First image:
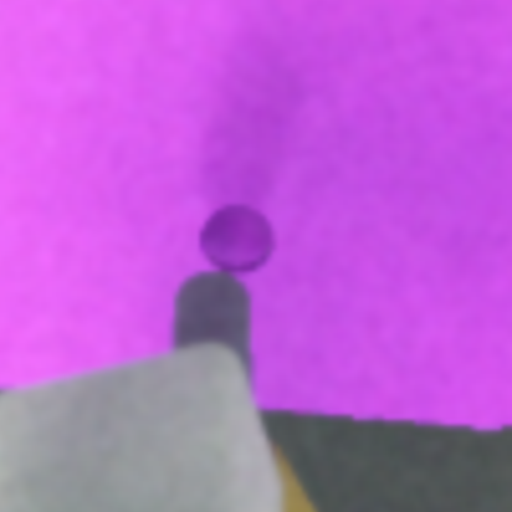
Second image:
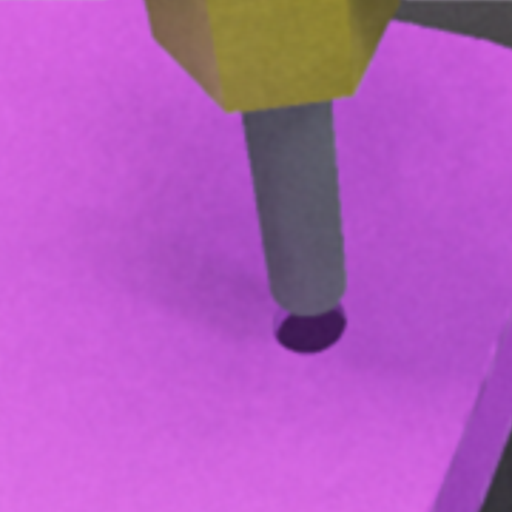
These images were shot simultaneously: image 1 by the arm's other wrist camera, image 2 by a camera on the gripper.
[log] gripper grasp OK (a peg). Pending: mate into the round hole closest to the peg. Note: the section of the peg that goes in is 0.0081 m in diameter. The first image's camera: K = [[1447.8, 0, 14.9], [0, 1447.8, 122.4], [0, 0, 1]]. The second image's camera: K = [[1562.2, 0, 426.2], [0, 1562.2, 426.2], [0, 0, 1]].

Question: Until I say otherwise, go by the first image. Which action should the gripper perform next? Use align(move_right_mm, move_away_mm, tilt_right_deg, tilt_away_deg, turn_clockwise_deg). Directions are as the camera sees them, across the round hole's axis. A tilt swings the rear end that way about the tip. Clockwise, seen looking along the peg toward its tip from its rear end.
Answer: align(2.6, -2.7, 0, -5, 0)

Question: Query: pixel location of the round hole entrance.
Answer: (237, 239)

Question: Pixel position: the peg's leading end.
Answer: (212, 301)

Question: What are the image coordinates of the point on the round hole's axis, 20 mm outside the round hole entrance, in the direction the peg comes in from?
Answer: (238, 309)

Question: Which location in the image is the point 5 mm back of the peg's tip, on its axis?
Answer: (212, 324)

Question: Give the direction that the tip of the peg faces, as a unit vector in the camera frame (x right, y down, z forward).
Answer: [0.14, -0.36, 0.92]

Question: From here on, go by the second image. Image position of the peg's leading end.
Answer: (308, 285)

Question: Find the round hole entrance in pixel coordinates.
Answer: (309, 322)

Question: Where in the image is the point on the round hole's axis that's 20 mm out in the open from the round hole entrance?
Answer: (280, 213)

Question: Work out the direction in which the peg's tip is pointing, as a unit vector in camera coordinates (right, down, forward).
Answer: [0.00, 0.47, 0.89]

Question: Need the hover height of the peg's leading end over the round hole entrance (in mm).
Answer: 11.8 mm

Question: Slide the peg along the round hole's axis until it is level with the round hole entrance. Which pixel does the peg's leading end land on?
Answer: (324, 346)

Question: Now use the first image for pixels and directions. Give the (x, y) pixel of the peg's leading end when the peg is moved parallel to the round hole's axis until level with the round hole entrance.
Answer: (213, 261)

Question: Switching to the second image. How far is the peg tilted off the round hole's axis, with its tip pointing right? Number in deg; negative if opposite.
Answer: -4
